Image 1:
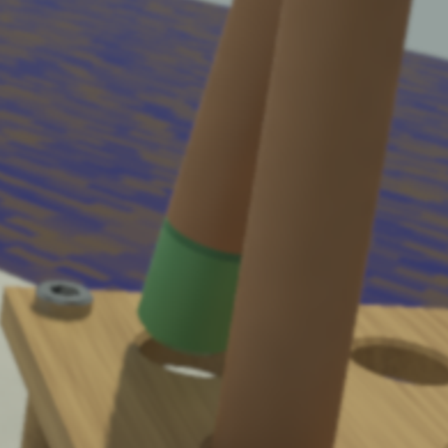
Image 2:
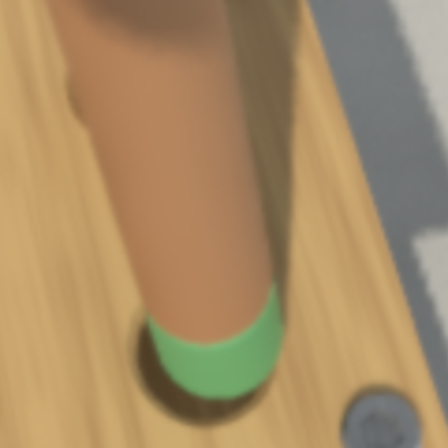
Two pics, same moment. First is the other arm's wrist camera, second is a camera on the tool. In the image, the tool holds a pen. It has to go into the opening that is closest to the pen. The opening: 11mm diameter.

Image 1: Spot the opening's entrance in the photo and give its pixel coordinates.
[193, 350]
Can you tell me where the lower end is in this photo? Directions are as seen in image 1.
[182, 333]
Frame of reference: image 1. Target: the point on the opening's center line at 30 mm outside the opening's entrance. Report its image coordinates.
[237, 66]
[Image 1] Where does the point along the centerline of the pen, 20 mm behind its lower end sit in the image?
[239, 157]
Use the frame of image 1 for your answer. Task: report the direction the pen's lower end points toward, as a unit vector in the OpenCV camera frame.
[-0.25, 0.93, 0.29]
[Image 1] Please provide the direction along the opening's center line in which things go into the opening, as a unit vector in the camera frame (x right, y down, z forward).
[-0.12, 0.98, 0.18]
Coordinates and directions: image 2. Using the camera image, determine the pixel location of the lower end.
[220, 337]
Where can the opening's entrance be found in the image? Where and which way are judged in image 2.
[202, 346]
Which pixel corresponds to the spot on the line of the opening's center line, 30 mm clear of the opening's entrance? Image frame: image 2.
[216, 228]
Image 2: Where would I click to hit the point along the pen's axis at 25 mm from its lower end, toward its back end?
[186, 201]
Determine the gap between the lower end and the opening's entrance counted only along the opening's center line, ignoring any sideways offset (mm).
2 mm
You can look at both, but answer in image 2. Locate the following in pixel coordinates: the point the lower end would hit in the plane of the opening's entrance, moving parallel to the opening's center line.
[219, 343]
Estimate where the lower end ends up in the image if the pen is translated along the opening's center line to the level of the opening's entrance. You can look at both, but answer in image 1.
[180, 349]
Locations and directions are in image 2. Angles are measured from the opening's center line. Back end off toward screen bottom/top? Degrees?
Toward screen top, 6°
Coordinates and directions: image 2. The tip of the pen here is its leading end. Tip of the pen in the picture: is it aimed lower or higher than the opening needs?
lower
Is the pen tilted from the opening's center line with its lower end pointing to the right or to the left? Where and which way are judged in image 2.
right
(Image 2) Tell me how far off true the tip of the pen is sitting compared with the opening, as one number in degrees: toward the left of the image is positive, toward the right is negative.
-7°
